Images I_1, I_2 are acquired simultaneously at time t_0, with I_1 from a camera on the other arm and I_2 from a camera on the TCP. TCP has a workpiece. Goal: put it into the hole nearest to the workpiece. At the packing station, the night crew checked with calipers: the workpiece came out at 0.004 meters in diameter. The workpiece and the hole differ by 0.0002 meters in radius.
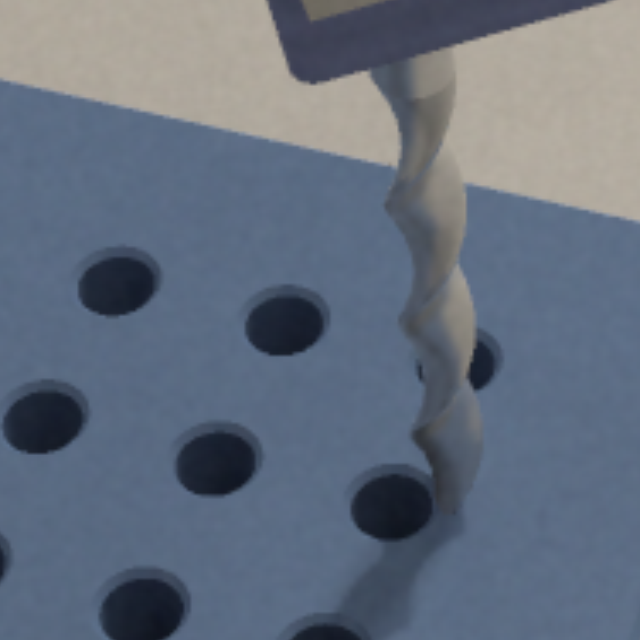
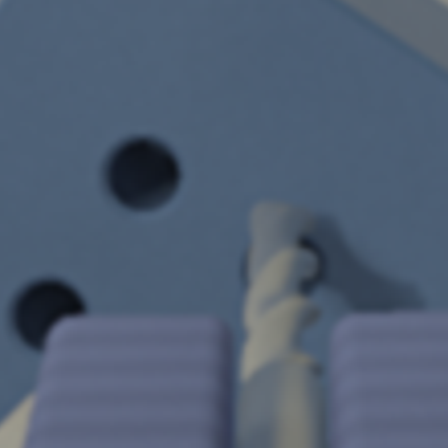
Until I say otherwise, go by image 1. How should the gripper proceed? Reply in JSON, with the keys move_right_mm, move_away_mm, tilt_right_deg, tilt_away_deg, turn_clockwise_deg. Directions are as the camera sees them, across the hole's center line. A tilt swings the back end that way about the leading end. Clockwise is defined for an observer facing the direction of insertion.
{"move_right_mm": -3.3, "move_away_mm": -0.5, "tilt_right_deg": -1, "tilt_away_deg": 4, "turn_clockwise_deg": 0}
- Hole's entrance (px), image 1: [391, 502]
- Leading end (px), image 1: [450, 484]
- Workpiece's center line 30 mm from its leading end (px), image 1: [419, 144]
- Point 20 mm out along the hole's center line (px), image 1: [357, 265]
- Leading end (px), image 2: [283, 217]
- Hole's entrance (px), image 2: [284, 271]
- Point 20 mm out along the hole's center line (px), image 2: [254, 371]
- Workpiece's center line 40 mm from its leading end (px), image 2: [281, 430]
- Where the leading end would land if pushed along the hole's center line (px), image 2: [284, 216]
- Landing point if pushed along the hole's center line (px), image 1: [450, 487]
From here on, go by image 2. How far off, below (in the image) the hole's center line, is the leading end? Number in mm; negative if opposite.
-3.4
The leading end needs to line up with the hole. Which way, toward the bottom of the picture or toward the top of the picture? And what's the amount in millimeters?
Down, 3.4 mm
